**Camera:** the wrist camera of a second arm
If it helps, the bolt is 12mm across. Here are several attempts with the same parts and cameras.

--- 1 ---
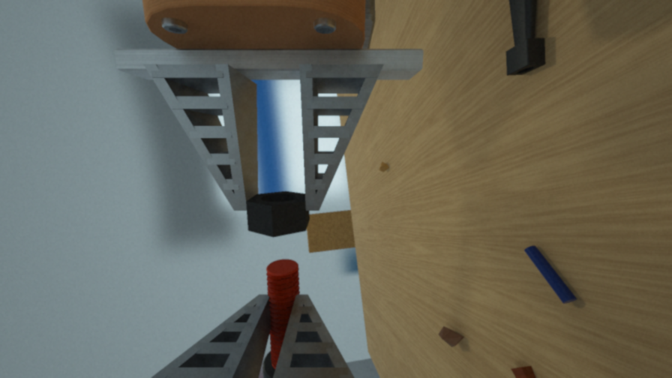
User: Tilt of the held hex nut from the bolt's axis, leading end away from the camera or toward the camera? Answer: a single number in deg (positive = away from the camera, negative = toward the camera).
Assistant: 0
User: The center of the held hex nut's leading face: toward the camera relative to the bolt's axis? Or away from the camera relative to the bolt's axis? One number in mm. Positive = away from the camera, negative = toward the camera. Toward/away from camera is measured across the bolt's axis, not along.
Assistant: 0.0
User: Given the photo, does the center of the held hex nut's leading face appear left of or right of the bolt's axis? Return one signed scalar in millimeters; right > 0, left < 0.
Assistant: 0.0
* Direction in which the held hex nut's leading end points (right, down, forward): [0.00, 0.98, 0.19]

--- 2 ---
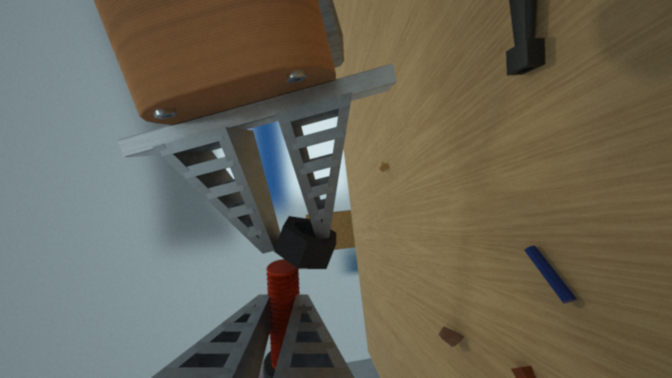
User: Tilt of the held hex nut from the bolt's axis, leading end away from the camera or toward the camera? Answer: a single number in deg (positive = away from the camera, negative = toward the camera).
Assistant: 4
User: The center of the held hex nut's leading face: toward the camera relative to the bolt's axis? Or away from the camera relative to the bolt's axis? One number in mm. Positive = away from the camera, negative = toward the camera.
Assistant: 0.6
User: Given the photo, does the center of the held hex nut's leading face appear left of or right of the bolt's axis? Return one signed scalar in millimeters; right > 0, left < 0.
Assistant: 7.3
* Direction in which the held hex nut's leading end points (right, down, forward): [-0.34, 0.92, 0.19]

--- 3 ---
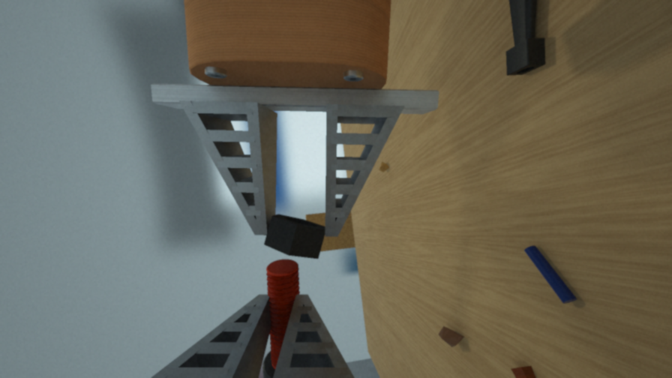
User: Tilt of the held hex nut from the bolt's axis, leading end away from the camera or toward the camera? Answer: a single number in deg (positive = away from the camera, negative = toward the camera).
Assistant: -11
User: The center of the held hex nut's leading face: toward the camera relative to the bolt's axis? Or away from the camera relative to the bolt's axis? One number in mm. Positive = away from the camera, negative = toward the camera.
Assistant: 0.0
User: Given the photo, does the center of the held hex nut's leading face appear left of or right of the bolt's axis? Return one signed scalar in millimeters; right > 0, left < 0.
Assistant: 4.1
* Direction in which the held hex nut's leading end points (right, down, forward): [-0.26, 0.96, -0.05]

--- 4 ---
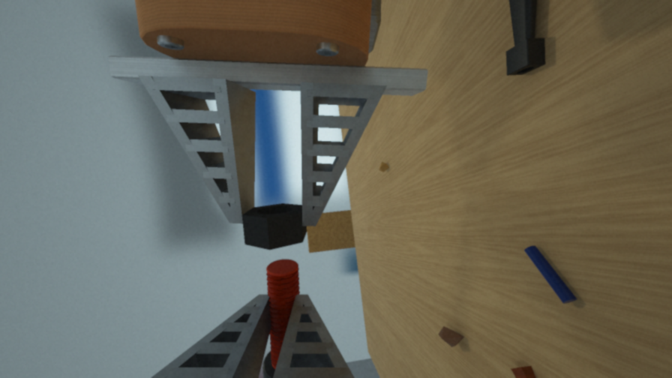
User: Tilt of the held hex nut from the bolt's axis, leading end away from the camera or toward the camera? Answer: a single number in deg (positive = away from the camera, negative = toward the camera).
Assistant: -3
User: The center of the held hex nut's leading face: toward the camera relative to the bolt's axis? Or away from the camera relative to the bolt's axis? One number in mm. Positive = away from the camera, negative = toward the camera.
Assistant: -1.2
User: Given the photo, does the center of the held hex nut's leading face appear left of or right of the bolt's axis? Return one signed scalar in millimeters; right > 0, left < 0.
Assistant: -1.2
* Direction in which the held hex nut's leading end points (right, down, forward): [0.04, 0.99, 0.15]

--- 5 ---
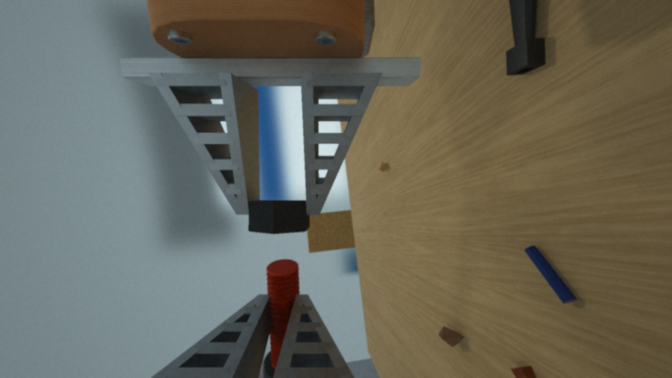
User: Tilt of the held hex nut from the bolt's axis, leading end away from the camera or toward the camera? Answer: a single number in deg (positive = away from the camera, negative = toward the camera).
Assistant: -12
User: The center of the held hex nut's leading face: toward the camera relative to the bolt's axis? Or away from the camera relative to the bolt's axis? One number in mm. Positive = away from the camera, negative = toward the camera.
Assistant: 0.0
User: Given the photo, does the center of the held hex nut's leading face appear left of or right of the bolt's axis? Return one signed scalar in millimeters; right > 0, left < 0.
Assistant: 0.0
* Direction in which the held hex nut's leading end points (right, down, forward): [0.00, 1.00, -0.03]

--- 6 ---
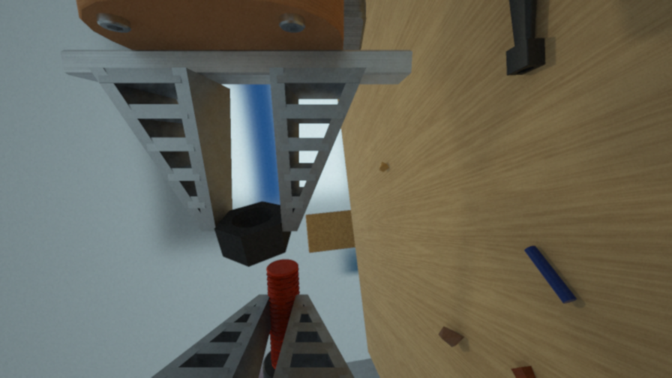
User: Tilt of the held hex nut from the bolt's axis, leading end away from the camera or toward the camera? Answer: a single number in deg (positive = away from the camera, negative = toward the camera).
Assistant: 10
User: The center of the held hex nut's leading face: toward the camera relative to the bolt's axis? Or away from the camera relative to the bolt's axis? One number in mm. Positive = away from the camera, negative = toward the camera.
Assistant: -6.5
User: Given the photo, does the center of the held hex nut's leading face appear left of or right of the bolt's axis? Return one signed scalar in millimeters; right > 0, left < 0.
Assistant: -7.3
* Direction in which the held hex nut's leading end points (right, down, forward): [0.08, 0.92, 0.39]

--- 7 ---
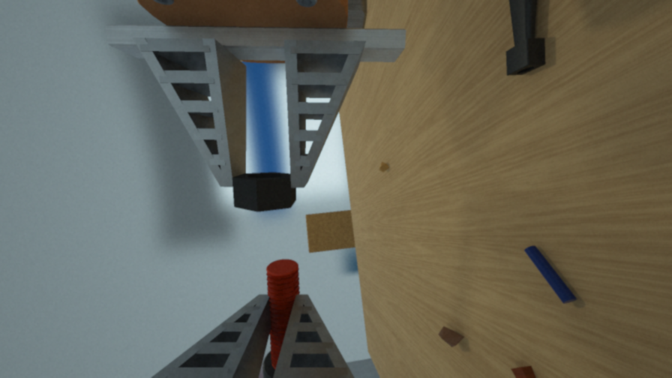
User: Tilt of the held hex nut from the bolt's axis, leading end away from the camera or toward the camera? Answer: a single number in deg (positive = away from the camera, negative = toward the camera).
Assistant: -1
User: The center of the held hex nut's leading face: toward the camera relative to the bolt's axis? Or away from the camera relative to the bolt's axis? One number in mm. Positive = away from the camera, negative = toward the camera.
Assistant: 3.9
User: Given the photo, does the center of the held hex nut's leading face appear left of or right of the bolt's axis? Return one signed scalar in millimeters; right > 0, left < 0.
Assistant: -4.3
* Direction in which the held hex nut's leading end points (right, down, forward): [-0.01, 0.98, 0.18]

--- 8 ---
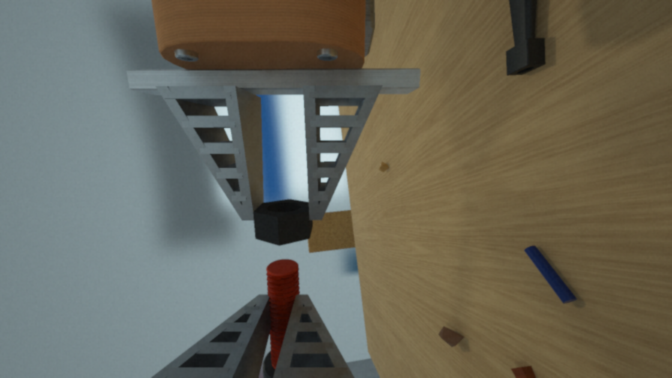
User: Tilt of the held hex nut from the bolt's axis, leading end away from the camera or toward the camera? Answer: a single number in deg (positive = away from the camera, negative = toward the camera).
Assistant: 2
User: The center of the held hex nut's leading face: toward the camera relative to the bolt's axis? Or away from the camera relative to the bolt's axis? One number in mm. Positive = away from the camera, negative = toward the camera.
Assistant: 4.3
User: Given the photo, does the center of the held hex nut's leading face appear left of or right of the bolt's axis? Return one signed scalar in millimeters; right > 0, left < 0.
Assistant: 1.6
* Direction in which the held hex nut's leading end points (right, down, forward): [0.00, 0.97, 0.22]
